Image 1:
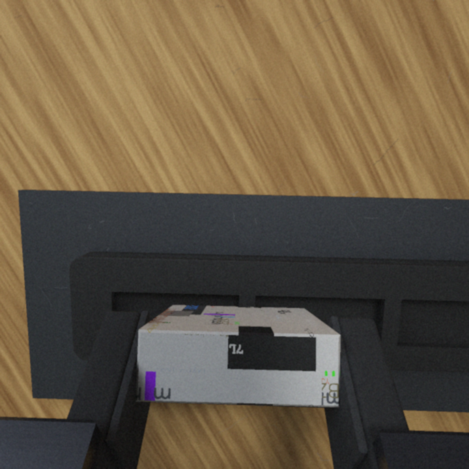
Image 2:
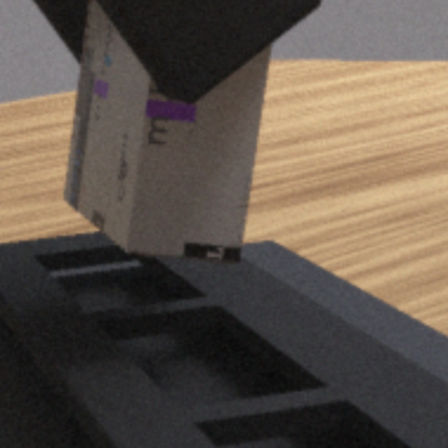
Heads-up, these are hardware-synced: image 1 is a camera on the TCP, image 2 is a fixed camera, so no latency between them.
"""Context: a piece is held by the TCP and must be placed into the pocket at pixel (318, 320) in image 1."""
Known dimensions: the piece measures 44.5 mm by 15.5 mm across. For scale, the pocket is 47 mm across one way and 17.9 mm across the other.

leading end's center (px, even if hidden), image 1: (238, 329)
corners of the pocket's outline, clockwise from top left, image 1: (255, 295), (385, 299), (380, 345), (253, 341)
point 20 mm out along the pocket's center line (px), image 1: (331, 345)
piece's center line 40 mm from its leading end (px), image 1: (238, 362)
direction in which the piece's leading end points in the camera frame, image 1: [0.01, 0.07, 1.00]
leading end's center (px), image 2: (144, 231)
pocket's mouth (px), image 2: (201, 351)
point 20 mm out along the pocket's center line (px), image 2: (189, 196)
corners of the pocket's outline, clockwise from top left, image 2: (95, 321), (219, 304), (329, 386), (179, 409)
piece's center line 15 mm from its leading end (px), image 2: (158, 127)
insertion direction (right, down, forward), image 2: [0.08, 0.98, 0.20]
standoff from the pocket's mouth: 10.7 mm
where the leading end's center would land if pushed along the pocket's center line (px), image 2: (150, 304)
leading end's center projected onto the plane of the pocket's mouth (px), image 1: (238, 317)

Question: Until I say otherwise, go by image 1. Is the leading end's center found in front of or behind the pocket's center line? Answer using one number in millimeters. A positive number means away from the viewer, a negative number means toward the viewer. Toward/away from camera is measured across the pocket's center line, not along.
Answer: -8.3

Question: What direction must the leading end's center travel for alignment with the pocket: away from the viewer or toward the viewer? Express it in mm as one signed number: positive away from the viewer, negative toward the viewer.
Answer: 8.3

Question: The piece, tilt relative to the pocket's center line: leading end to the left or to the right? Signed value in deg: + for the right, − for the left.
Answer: -4

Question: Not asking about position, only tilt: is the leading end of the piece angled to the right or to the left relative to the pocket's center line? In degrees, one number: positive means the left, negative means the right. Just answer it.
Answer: 4

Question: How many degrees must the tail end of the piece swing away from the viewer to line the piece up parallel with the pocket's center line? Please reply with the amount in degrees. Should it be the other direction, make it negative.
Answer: 12

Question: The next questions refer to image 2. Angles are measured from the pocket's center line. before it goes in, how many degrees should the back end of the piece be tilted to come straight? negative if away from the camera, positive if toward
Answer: +2°

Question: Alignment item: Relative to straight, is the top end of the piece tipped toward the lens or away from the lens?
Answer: The top end is tipped 2° away from the lens.
